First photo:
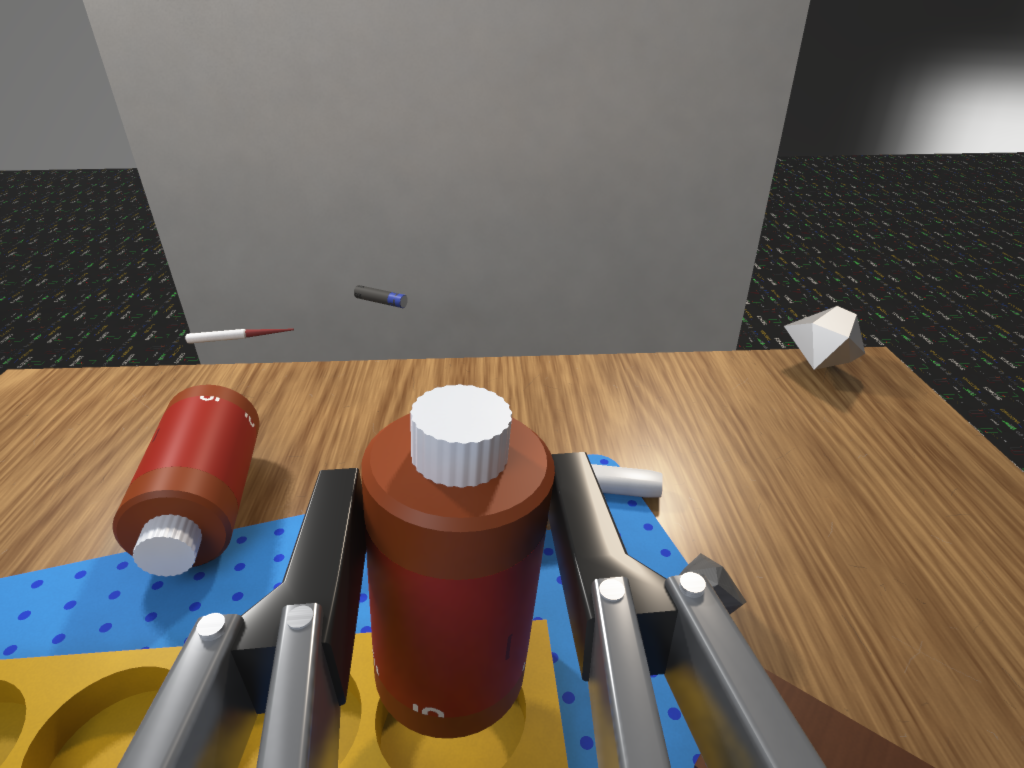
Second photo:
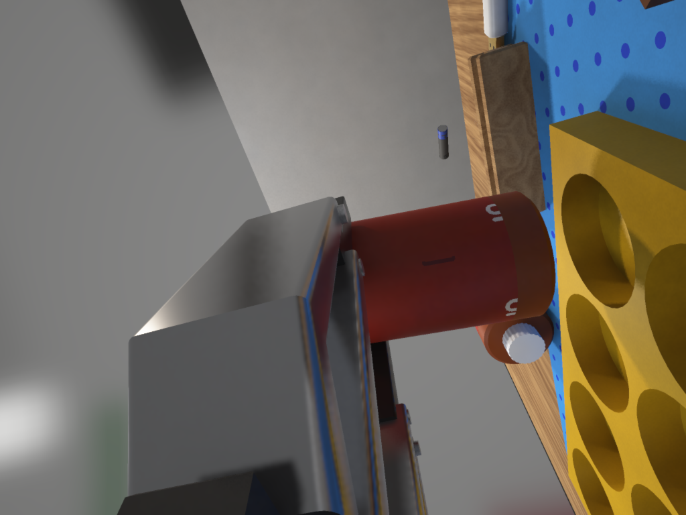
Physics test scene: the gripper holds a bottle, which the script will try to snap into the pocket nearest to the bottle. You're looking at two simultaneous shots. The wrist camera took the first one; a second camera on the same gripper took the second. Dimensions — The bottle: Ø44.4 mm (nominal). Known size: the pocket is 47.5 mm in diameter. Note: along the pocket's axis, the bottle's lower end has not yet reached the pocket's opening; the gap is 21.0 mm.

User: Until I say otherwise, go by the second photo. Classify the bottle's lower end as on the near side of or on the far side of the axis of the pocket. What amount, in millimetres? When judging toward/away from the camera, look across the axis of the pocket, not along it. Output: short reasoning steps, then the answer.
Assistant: The second photo: leading end at (529, 252), pocket at (593, 241)
The first photo: leading end at (450, 667), pocket at (451, 709)
Let g be the gap along the axis, d the offset away from the second photo's camera, and s the offset downward in the second photo
s ≈ -1.4 mm
In the second photo it looks 19.5 mm out along the axis: 0.92 g + 0.38 d = 19.5
In the first photo it looks 11.3 mm out along the axis: 0.5 g + 0.76 d - 0.4 s = 11.3
Solving: g = 21.1 mm, d = 0.3 mm
So: 0.3 mm to the far side

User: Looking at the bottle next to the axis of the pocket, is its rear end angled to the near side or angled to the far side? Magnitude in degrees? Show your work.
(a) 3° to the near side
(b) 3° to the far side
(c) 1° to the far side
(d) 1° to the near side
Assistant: If it were straight, the bottle would be seen about 74° from end-on
It's seen about 71° from end-on
Its rear end leans 74 - 71 = 3° to the near side, so its leading end points to the far side
So: a

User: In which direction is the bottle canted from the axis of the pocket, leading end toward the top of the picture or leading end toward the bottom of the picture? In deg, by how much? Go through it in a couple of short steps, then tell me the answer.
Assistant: Leading end at (529, 252)
50 mm back along its center line: (389, 276)
If it were straight, that would be at (391, 286)
The difference has a component of 9.9 px toward the top of the picture
At about 2.74 px/mm, that's 9.9 / 2.74 = 3.6 mm
Its rear end leans asin(3.6 / 50) = 4° that way, so its leading end points toward the bottom of the picture
So: 4° down

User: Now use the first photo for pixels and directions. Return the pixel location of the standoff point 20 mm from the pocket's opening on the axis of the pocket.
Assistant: (447, 672)

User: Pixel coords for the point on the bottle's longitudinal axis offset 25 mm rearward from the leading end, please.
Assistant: (452, 613)

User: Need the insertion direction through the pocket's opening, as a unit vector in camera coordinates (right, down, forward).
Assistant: [0.01, 0.84, 0.54]

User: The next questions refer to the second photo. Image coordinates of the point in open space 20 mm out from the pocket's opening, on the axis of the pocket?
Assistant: (533, 255)

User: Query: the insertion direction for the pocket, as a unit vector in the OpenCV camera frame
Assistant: [0.96, -0.25, -0.13]

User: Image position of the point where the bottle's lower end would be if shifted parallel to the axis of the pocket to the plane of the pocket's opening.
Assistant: (591, 237)

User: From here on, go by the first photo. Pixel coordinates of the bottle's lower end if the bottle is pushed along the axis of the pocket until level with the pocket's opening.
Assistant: (454, 706)
